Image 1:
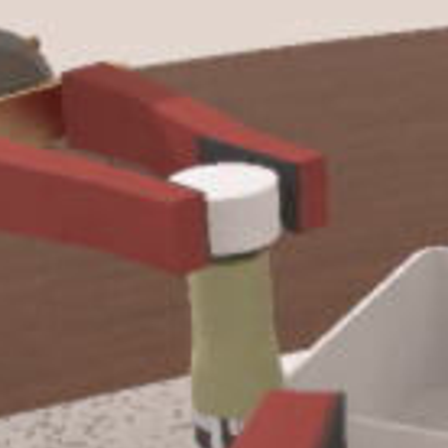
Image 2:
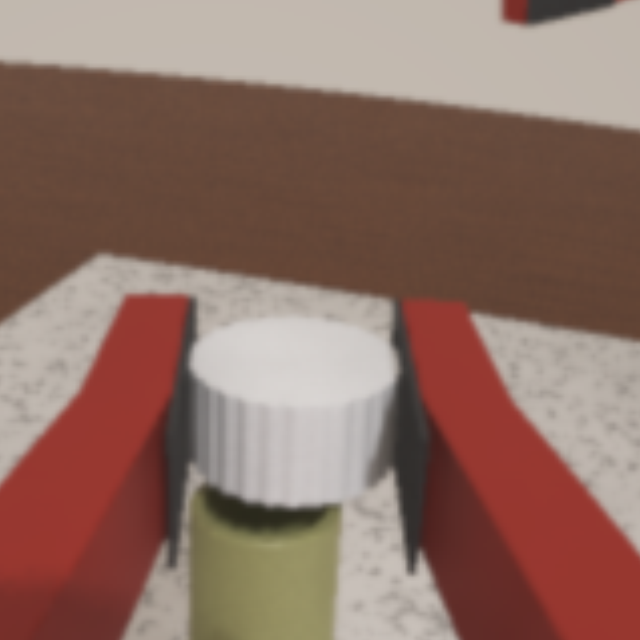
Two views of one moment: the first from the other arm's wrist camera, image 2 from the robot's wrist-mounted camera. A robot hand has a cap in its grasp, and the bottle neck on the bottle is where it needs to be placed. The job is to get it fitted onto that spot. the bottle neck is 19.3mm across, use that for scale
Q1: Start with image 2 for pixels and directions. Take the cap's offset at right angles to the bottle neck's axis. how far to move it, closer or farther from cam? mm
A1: closer, 3.3 mm

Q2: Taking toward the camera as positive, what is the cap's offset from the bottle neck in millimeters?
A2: -3.3 mm

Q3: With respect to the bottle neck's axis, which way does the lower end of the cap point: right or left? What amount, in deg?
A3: 0°
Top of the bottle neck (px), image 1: [227, 249]
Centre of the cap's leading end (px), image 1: [224, 234]
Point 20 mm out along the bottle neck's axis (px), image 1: [222, 168]
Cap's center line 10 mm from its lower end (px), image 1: [221, 193]
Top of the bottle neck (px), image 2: [265, 502]
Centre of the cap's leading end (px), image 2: [291, 452]
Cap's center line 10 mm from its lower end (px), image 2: [294, 380]
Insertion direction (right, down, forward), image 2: [0.00, 0.90, 0.44]
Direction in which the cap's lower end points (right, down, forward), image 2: [0.00, 0.90, 0.44]
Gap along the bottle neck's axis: 5.4 mm
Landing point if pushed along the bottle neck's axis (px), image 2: [290, 489]
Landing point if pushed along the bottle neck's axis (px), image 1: [225, 256]

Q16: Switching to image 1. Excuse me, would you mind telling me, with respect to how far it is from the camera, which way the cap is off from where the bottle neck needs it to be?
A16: Too near the camera

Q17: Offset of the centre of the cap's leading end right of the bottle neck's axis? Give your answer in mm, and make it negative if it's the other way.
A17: -0.5
